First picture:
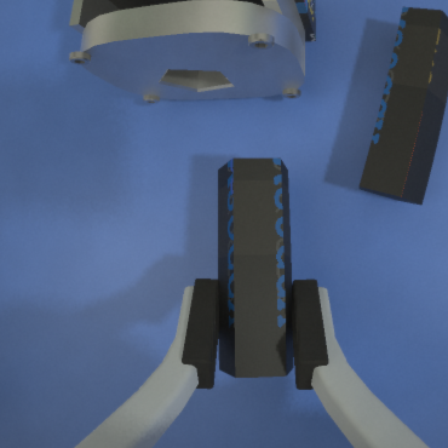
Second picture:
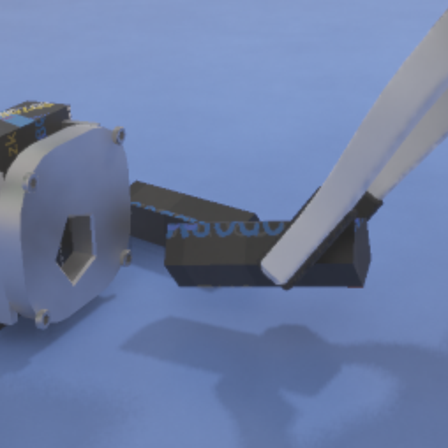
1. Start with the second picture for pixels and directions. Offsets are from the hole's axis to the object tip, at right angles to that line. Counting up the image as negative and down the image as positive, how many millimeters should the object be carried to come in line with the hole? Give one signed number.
+3 mm

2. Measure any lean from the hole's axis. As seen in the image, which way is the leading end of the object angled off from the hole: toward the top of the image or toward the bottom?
bottom

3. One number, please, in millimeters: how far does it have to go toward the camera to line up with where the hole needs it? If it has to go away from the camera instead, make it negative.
+17 mm

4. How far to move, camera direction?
17 mm toward the camera.
